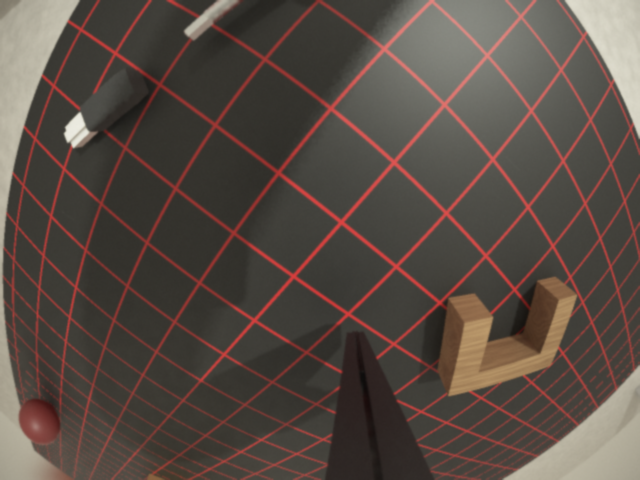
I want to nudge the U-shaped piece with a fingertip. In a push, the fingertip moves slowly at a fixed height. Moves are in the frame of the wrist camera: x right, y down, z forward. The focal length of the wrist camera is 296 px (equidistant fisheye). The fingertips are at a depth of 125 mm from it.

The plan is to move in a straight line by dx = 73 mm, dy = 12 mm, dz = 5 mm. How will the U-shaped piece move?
It slides along with almost no turn.

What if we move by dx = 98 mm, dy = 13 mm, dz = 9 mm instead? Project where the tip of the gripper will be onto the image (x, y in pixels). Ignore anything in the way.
(519, 342)
